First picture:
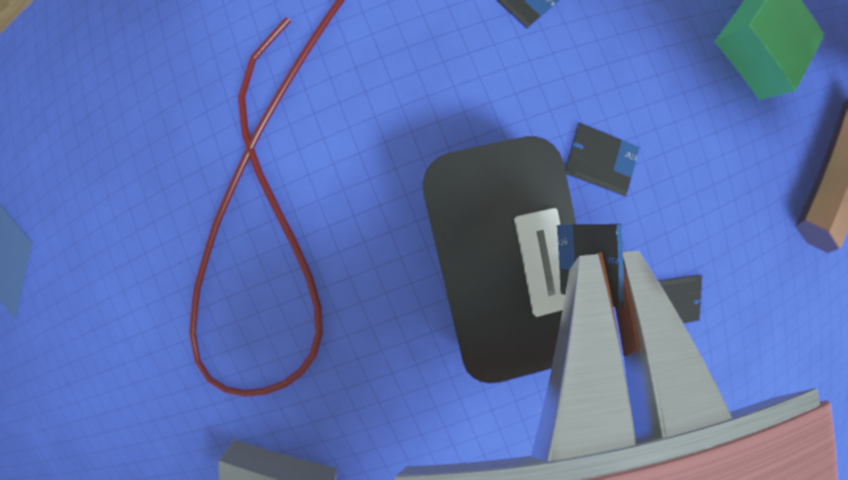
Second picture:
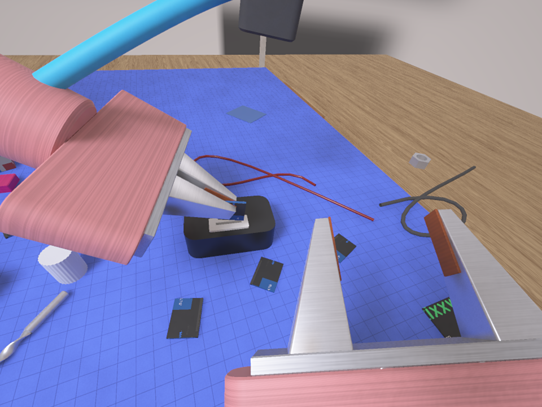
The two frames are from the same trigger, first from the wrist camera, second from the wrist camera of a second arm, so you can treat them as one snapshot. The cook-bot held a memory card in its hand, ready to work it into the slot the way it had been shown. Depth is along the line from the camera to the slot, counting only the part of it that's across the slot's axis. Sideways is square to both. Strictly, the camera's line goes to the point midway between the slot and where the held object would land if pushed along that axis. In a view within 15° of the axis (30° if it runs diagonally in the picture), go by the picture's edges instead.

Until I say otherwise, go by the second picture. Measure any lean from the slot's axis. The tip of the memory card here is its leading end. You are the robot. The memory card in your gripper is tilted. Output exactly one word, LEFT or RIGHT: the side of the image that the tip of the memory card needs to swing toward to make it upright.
RIGHT
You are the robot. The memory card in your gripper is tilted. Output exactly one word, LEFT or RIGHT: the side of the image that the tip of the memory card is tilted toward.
LEFT
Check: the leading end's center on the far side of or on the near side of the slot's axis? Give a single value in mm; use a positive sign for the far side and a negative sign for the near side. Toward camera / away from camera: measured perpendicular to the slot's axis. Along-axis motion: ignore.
-3.2
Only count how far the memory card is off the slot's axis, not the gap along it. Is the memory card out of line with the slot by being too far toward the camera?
Yes
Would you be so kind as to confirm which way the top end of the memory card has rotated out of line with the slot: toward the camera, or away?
Toward
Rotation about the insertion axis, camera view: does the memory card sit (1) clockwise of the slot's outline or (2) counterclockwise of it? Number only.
1
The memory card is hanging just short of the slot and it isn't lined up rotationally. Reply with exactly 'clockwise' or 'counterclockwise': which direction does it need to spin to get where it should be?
counterclockwise
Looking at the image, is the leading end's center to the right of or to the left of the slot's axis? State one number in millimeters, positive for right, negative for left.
2.3
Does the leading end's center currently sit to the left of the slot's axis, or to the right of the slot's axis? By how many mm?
2.3 mm right
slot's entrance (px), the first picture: (546, 263)
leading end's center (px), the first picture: (560, 259)
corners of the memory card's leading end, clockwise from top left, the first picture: (556, 224), (561, 224), (565, 292), (560, 293)
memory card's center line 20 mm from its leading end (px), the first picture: (595, 263)
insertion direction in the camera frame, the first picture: [0.00, -0.10, 0.99]
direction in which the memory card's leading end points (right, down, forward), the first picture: [-0.26, -0.02, 0.96]
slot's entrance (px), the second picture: (228, 222)
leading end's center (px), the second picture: (231, 219)
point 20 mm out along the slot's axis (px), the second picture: (228, 208)
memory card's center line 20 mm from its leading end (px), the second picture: (231, 208)
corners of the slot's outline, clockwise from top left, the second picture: (215, 222), (241, 220), (241, 222), (215, 225)
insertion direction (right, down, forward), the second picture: [-0.08, 0.72, 0.69]
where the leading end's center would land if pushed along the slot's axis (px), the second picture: (231, 224)
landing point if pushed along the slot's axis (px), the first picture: (554, 255)
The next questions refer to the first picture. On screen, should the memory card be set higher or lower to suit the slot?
lower
